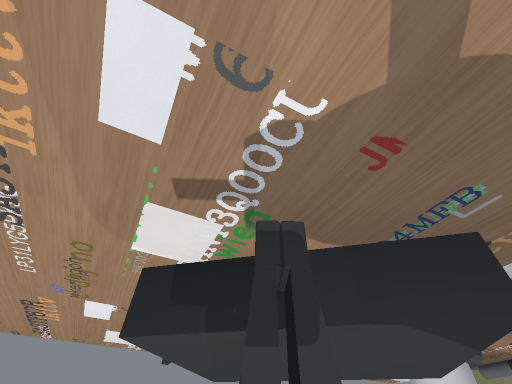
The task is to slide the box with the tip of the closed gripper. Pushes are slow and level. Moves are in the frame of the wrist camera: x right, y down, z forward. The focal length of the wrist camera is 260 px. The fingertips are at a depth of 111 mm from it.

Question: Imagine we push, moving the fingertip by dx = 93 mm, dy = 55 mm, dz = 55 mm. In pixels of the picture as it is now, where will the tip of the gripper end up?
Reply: (416, 307)

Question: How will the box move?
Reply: It slides, and turns clockwise by about 30° (seen from above).

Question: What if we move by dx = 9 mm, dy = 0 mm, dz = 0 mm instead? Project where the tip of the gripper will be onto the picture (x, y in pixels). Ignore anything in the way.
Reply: (300, 234)
